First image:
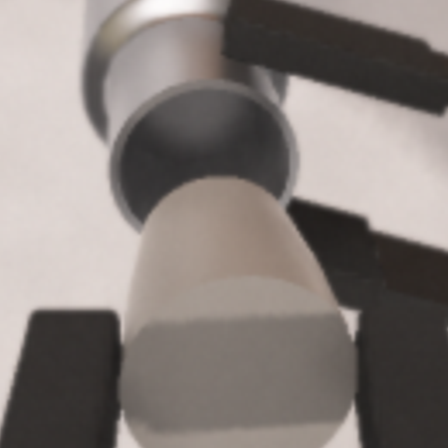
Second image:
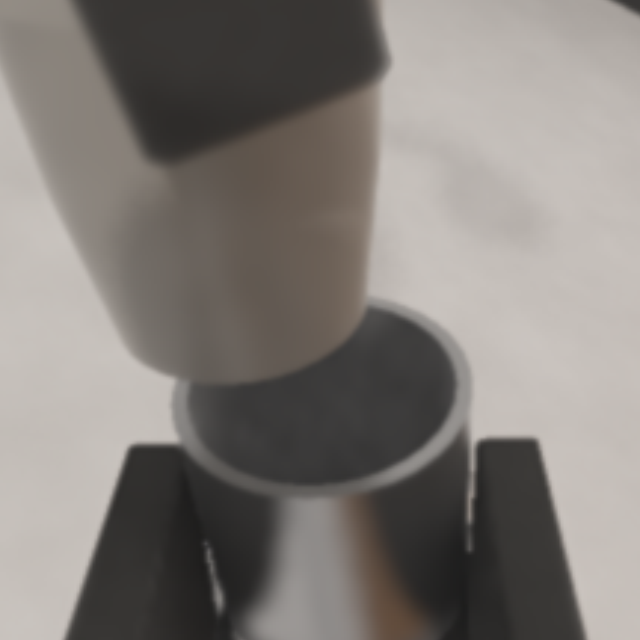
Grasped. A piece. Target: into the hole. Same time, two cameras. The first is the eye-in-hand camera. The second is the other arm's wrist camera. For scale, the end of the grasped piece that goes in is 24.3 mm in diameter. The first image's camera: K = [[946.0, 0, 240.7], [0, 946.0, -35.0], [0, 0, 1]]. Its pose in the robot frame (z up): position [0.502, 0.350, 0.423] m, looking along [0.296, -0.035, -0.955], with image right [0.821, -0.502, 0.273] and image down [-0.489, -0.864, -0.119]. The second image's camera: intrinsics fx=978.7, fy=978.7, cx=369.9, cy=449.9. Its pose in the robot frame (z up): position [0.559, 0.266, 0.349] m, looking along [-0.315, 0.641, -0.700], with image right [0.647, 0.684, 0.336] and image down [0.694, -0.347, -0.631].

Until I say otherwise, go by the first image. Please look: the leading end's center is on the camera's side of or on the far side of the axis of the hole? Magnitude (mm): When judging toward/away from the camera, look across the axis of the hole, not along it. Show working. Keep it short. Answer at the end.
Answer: The first image: leading end at [216, 246], hole at [205, 168]
The second image: leading end at [242, 301], hole at [321, 385]
Let g be the gap along the axis, d the offset away from the first image's camera, and s the offset to the right in the first image
s ≈ -0.8 mm
In the first image it looks 10.2 mm out along the axis: 0.46 g + 0.89 d + 0.01 s = 10.2
In the second image it looks 7.6 mm out along the axis: 0.75 g - 0.24 d - 0.62 s = 7.6
Solving: g = 11.3 mm, d = 5.6 mm
Answer: Far side, 5.6 mm

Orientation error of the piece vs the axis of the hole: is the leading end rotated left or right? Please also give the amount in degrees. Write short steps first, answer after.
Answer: Leading end at [216, 246]
20 mm back along its center line: [233, 341]
If it were straight, that would be at [236, 342]
The difference has a component of 3.1 px left
At about 8.88 px/mm, that's 3.1 / 8.88 = 0.3 mm
Its tail end leans asin(0.3 / 20) = 1° that way, so its leading end points right
Answer: Right, 1°

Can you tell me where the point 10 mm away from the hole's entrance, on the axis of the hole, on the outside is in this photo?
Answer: [213, 203]

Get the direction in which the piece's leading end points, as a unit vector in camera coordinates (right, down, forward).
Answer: [-0.12, -0.25, 0.96]

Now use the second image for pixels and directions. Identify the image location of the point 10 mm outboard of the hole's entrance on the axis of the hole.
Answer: [310, 296]

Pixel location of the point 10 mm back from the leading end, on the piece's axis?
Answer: [222, 192]

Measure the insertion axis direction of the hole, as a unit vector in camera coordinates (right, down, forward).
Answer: [0.06, 0.70, 0.72]

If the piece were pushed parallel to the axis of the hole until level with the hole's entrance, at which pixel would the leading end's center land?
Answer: [260, 402]

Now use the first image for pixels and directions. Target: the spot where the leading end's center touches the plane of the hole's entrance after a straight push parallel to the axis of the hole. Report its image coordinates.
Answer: [207, 204]

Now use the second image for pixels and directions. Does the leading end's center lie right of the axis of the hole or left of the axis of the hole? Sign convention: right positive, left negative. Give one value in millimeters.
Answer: -5.7

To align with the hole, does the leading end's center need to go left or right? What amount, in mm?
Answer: Right, 5.7 mm

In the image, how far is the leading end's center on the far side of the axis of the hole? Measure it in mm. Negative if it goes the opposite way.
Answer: -1.0
